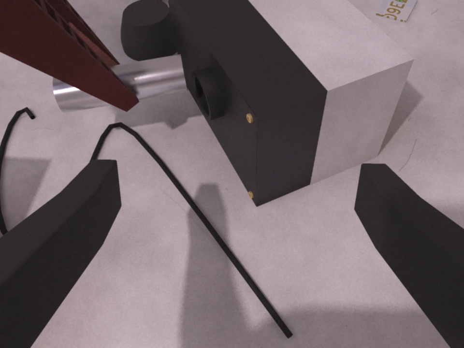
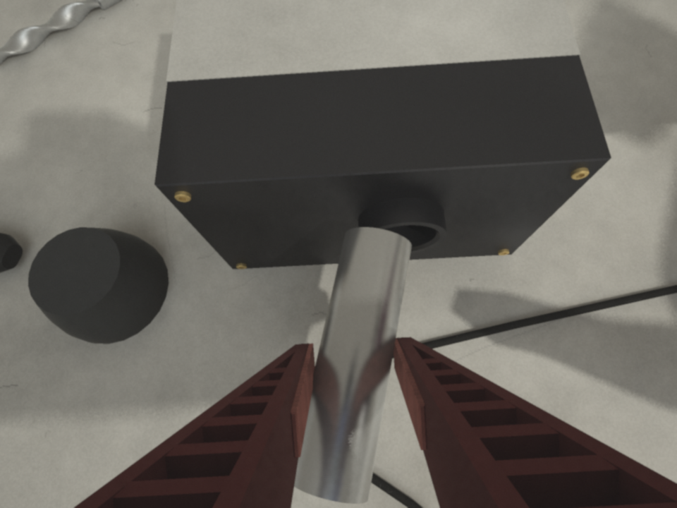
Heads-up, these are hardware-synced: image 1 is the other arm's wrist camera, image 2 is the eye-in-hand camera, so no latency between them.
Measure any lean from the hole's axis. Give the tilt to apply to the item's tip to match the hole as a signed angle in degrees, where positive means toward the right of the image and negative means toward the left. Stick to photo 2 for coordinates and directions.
-15°

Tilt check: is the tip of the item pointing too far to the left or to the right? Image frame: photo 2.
right

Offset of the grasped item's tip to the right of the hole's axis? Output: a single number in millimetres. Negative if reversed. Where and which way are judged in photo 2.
-7

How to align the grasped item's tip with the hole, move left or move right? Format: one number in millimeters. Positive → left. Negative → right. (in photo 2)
-7

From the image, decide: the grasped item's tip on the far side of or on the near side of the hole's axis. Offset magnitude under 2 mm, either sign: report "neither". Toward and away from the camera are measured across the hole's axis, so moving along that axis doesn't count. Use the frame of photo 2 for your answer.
Near side

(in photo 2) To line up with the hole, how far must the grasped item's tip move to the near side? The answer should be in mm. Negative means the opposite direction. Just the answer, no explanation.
-12

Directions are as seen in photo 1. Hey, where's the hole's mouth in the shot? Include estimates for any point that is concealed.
(200, 96)

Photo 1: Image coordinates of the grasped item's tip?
(184, 73)

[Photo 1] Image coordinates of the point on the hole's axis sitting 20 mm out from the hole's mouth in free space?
(165, 109)

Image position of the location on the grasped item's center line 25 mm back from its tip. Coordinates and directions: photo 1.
(137, 81)

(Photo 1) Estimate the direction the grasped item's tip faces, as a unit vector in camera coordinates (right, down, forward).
[0.98, -0.18, 0.04]

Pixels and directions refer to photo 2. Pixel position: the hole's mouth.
(402, 240)

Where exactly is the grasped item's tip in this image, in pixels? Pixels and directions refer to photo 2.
(377, 241)

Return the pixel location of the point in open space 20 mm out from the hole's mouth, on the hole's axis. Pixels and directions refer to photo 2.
(409, 301)

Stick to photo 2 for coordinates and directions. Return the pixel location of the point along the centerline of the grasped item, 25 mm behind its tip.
(360, 326)

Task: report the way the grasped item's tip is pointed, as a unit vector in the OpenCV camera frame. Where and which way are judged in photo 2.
[0.21, -0.93, 0.30]

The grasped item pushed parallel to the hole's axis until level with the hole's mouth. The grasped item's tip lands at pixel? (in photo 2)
(376, 227)

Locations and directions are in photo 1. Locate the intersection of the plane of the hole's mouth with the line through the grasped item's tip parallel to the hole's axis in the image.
(192, 70)
